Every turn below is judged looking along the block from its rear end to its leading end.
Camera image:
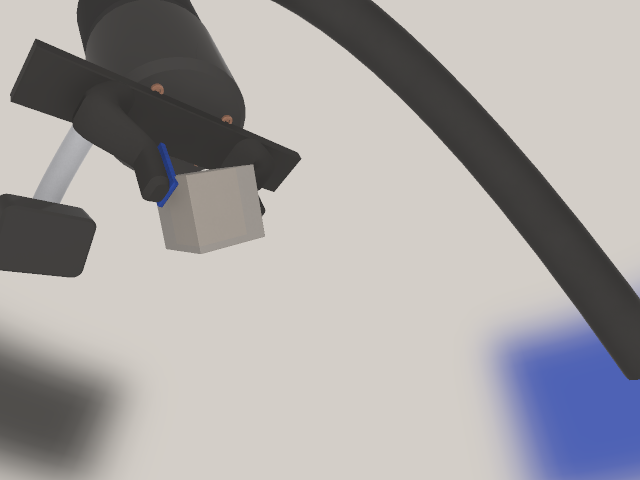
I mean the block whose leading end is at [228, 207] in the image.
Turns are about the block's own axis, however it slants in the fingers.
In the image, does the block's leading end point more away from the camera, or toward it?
Toward
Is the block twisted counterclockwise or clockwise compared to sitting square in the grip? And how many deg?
Clockwise, 24°
